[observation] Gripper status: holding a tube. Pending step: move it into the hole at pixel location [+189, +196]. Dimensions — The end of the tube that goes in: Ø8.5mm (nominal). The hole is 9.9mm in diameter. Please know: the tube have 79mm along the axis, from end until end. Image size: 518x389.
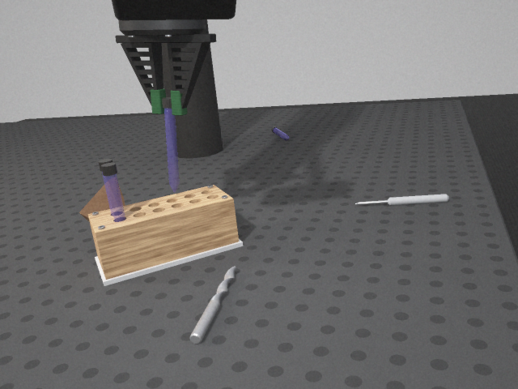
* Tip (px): [174, 191]
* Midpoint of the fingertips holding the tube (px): [169, 113]
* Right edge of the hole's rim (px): [195, 195]
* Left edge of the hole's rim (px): [183, 197]
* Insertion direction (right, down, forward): [0.10, 0.94, 0.33]
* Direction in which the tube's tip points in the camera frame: [0.00, 0.94, 0.33]
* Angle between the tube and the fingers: 1°
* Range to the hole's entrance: 41.8 cm
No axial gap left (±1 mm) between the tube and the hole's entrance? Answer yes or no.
No
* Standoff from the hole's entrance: 3 mm
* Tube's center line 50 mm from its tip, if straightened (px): [165, 134]
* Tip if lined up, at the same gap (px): [189, 192]
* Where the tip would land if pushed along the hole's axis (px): [175, 195]
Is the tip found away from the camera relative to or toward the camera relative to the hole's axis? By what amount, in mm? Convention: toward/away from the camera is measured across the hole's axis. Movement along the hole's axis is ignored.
Hard to tell from this view: probably between 1 mm toward and 11 mm away. I'd look again from closer, or from another side.
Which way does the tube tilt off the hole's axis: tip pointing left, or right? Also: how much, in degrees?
Left, 6°
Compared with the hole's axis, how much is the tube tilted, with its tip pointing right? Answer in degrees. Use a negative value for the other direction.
-6
